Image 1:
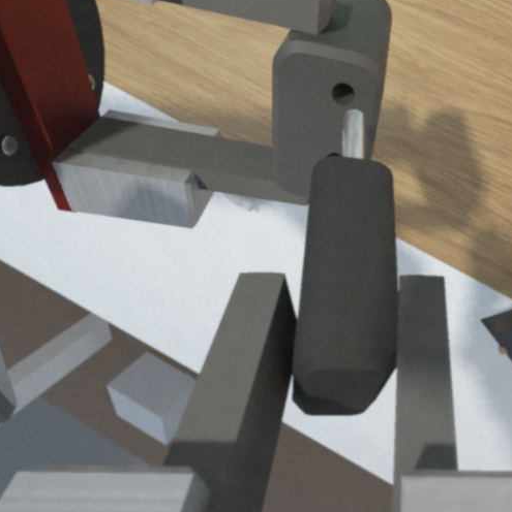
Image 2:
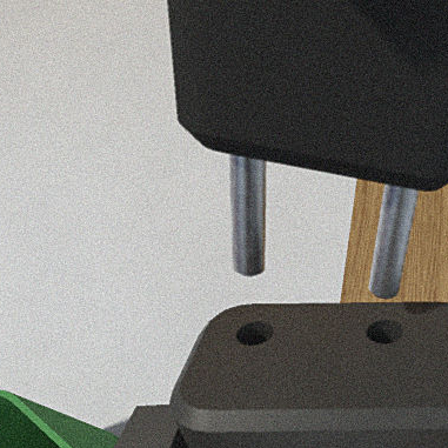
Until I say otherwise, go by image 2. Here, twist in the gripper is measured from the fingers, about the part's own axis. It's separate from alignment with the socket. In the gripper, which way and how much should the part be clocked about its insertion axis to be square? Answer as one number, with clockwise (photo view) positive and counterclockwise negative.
-12.2°
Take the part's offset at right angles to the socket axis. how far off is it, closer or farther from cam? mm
farther, 3.0 mm
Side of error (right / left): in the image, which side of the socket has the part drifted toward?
Right
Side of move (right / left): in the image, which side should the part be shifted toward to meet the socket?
Left
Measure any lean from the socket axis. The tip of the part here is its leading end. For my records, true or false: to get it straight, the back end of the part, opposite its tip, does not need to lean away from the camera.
True
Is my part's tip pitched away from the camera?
No.
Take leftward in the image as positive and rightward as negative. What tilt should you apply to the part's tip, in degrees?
-12.4°
